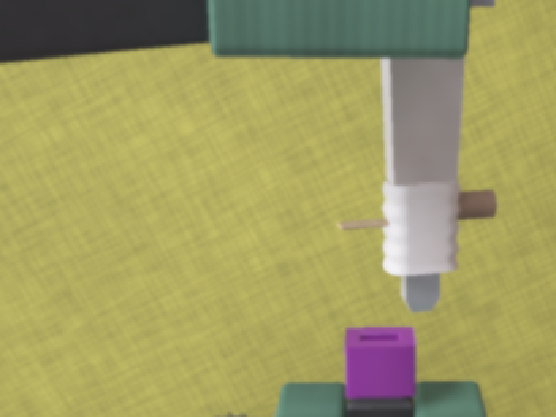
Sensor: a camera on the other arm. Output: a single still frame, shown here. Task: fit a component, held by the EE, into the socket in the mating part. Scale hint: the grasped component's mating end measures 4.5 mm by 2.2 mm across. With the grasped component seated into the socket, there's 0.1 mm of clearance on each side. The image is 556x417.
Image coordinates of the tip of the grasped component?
(420, 309)
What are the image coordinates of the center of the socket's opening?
(379, 336)
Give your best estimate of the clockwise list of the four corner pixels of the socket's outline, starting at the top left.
(360, 332), (398, 332), (399, 339), (360, 340)
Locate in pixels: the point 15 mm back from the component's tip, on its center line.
(421, 193)
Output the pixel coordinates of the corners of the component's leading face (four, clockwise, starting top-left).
(408, 309), (428, 307), (431, 310), (411, 312)
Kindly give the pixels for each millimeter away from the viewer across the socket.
3.1
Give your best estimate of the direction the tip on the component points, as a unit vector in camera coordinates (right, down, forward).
[0.01, 0.90, 0.43]
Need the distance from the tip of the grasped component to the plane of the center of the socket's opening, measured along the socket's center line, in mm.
2
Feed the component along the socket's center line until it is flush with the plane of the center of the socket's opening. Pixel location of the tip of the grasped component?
(420, 325)
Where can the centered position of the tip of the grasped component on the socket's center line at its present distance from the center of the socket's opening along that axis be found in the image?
(379, 320)
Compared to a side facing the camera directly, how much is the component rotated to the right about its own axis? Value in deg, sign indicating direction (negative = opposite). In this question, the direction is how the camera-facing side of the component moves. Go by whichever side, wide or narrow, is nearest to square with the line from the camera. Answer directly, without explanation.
17
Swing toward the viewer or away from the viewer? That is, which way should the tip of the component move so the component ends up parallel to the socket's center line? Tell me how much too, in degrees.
0 degrees
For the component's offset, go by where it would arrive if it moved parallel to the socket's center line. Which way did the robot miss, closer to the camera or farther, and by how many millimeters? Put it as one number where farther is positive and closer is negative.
+4 mm
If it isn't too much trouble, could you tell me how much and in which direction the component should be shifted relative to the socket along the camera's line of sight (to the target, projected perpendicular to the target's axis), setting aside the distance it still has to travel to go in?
4 mm toward the camera
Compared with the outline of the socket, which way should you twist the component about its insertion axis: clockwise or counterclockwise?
Twist it clockwise.
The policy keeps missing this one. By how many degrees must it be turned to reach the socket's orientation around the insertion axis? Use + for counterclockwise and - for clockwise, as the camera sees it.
-14°
